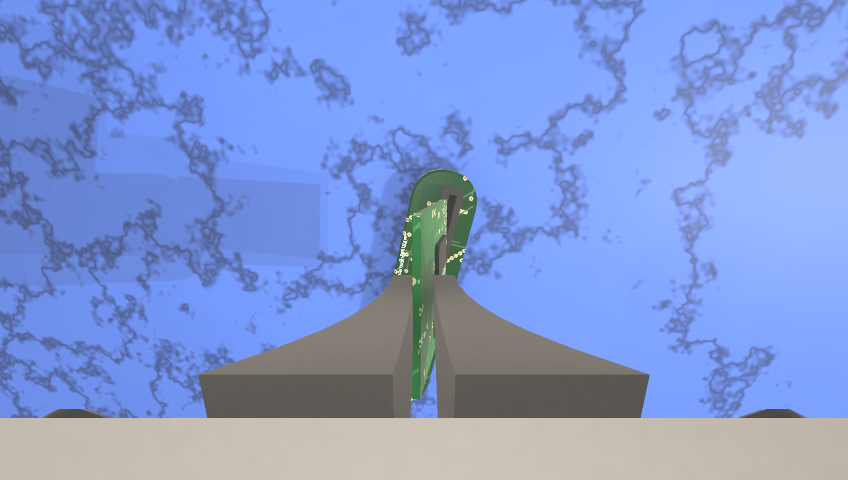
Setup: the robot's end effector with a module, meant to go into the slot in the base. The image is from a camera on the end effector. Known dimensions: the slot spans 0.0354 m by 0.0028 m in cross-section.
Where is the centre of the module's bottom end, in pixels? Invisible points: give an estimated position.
x=443, y=258
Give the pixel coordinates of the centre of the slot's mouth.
x=441, y=242
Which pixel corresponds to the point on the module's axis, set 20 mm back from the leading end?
x=433, y=278
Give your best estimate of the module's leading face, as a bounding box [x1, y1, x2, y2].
[439, 199, 447, 314]
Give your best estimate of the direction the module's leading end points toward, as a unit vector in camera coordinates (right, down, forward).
[0.17, -0.18, 0.97]
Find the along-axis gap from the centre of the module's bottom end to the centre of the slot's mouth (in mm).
24.8 mm
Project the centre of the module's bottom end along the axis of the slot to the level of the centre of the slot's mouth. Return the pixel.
x=442, y=237
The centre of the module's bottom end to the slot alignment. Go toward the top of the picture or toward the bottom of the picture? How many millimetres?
Down, 2.0 mm
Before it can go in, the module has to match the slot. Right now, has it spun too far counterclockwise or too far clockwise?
counterclockwise
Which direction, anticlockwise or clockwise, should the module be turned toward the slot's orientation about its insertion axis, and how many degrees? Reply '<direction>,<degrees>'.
clockwise,13
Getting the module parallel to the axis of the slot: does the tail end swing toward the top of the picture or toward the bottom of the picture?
Down
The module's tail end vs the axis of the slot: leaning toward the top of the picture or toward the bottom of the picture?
Up
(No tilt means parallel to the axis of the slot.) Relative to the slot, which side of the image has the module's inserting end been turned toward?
Right
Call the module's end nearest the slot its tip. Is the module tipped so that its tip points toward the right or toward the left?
Its tip points toward the right.
